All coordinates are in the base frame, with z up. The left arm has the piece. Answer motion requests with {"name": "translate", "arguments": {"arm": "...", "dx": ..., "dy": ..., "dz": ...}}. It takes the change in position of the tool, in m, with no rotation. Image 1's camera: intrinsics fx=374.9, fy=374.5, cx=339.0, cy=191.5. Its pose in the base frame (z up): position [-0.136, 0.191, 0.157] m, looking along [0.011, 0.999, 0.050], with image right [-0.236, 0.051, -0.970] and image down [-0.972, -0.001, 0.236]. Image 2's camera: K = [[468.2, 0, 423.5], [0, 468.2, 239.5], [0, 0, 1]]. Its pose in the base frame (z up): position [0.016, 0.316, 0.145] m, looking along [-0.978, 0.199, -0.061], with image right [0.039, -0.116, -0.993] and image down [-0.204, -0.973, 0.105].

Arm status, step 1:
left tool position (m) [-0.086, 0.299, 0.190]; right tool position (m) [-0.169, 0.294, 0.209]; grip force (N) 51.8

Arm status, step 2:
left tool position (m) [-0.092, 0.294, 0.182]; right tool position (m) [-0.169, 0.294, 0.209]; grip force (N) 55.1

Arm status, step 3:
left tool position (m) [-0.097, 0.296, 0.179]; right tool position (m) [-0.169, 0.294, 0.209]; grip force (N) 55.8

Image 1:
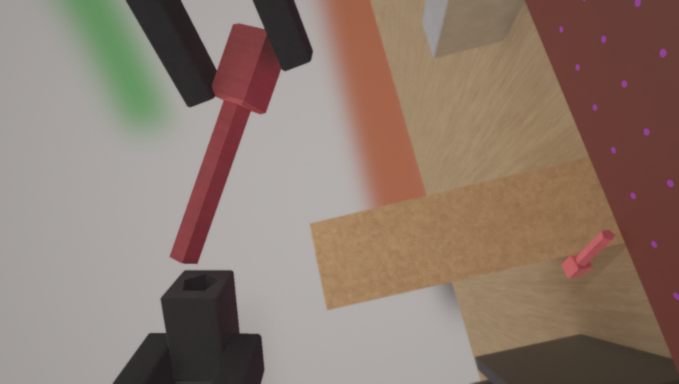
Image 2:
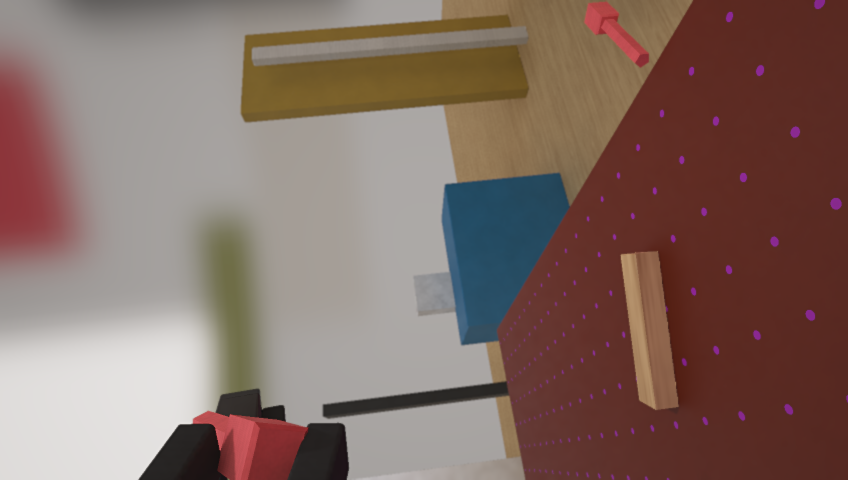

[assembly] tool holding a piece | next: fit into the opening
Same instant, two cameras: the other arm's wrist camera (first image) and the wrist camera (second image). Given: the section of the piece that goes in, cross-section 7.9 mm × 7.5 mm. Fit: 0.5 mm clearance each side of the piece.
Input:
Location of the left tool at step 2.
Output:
[-0.092, 0.294, 0.182]
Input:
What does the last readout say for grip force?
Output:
55.8 N
